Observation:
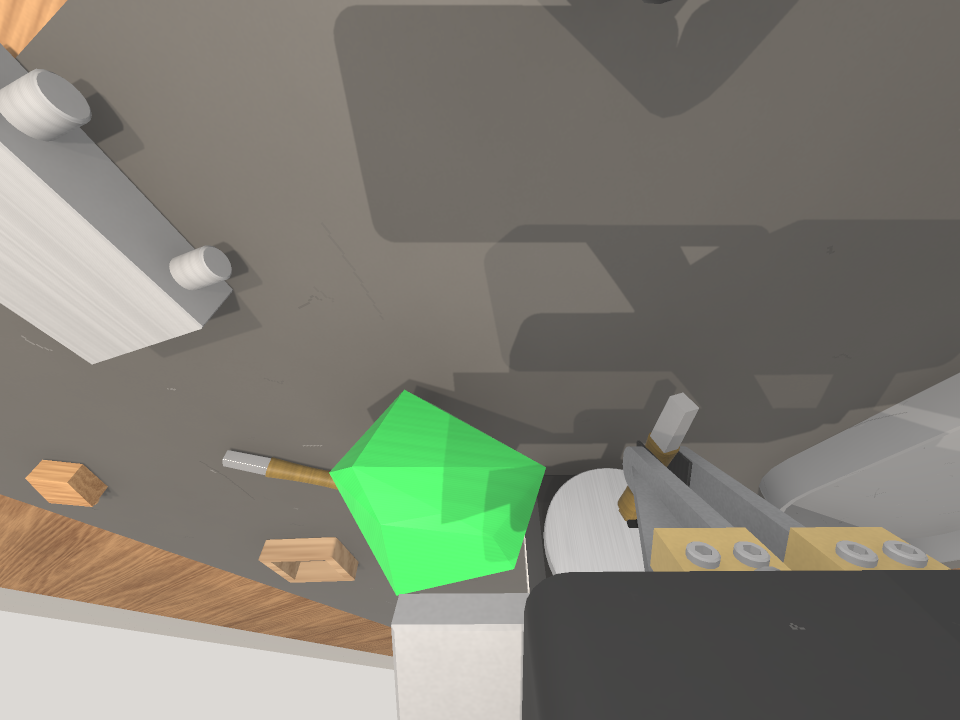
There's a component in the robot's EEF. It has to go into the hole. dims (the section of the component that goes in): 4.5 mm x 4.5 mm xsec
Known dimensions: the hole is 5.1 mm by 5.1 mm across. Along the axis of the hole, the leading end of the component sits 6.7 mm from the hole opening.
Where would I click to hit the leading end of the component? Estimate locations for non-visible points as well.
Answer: [626, 513]

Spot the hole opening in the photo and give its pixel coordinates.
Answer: [633, 521]

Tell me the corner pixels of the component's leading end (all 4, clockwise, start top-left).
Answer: [617, 510], [628, 506], [635, 517], [625, 521]

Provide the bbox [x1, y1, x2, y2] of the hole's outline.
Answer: [624, 514, 642, 527]

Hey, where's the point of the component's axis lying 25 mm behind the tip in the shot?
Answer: [645, 476]

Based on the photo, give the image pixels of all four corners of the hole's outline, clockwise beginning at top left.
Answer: [624, 514], [638, 514], [642, 527], [628, 527]

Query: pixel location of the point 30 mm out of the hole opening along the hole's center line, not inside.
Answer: [658, 482]

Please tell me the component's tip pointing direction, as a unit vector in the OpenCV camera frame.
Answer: [0.00, 0.74, 0.67]

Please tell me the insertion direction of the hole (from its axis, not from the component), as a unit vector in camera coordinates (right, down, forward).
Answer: [0.00, 0.71, 0.70]

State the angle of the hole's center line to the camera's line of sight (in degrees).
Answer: 30.3

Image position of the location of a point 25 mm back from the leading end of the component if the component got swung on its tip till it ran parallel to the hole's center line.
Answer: [646, 479]

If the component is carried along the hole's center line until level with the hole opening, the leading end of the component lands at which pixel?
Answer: [622, 521]

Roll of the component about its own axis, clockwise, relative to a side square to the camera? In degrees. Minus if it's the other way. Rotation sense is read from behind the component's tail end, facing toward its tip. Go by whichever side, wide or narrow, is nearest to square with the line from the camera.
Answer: +33.5

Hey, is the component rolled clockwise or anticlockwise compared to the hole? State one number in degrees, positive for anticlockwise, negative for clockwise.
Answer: +18.6

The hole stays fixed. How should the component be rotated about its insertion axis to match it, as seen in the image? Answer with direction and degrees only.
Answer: clockwise 18.6 degrees

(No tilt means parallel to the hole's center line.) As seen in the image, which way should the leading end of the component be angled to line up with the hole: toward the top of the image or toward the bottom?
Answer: top

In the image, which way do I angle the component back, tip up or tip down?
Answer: Tip up

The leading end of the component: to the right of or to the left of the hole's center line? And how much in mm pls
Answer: 4.3 mm left

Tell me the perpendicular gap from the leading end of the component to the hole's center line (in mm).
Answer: 4.3

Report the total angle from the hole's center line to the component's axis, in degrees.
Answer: 2.6
